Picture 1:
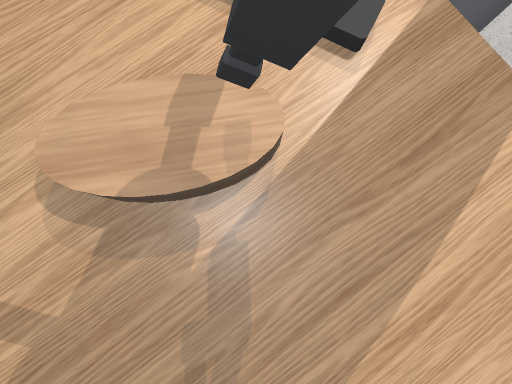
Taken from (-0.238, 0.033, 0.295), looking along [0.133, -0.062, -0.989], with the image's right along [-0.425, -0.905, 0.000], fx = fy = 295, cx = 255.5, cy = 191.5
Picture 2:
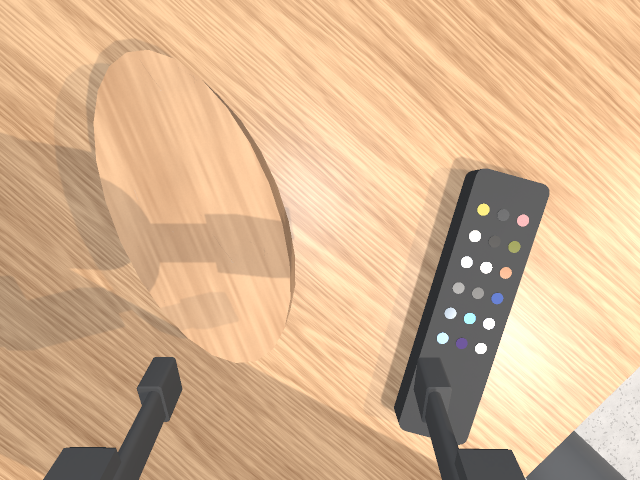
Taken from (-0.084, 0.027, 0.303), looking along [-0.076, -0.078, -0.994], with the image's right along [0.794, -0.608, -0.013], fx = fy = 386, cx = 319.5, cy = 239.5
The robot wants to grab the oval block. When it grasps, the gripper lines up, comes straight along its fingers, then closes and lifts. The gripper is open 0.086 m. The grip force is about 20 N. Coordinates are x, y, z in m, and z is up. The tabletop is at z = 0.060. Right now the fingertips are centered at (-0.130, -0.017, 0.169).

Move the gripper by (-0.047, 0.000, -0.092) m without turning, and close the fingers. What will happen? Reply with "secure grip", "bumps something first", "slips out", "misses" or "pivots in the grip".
slips out

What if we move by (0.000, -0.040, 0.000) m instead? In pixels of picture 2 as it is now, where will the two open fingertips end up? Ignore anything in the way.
(247, 454) and (478, 455)

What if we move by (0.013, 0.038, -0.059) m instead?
(195, 248) and (365, 248)
